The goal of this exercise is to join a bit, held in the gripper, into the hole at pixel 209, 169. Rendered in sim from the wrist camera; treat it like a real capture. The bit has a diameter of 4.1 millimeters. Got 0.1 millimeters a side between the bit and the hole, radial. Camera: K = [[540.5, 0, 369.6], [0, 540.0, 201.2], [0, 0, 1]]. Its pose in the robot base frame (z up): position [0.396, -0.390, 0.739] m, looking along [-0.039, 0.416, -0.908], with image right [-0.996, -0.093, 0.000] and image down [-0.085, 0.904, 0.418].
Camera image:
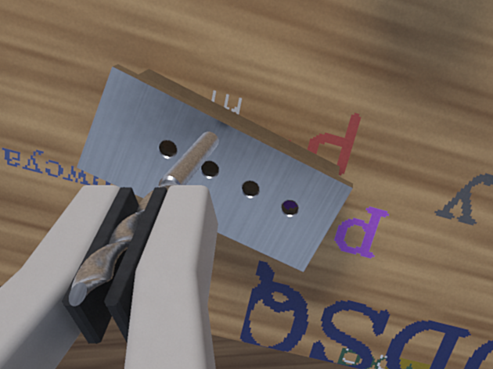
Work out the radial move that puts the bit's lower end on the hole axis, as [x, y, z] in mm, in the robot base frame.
[2.2, 10.0, 0.0]

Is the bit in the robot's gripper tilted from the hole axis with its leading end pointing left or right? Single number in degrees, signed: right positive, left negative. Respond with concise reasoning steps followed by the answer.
Leading end at x=210, y=139
50 mm back along its center line: x=117, y=248
If it were straight, that would be at x=117, y=248
The difference has a component of 0.0 px left
At about 6.92 px/mm, that's 0.0 / 6.92 = 0.0 mm
Its tail end leans asin(0.0 / 50) = 0° that way
Answer: 0

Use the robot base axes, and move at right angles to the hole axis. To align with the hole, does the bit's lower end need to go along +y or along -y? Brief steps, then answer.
Move right ≈ -3.1 mm, along [-1.00, -0.09, 0.00]
Move toward the bottom of the picture ≈ 9.8 mm, along [-0.09, 1.00, 0.00]
y: -3.1 × -0.09 + 9.8 × 1.0 = 10.1 mm
Answer: +y

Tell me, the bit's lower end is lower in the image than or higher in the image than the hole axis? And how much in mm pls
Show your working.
Leading end at x=210, y=139, hole at x=209, y=169
Gap along the axis ≈ 6.5 mm
Pushed straight in, it lands at x=217, y=131
Its miss has a component of 38.3 px toward the top of the picture
Scale that way ≈ 3.92 px/mm
Offset = 38.3 / 3.92 = 9.8 mm
Answer: 9.8 mm higher
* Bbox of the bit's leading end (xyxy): [202, 132, 217, 146]
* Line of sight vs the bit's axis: 24°
